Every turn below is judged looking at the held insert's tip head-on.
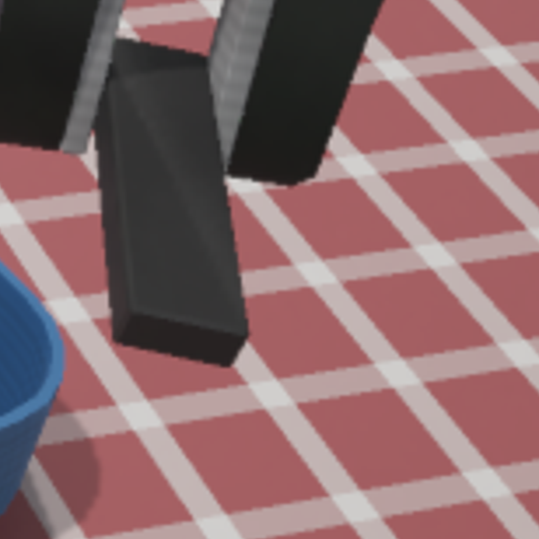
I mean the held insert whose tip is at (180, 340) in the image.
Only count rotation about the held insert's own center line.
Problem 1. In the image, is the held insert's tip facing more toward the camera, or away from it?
toward
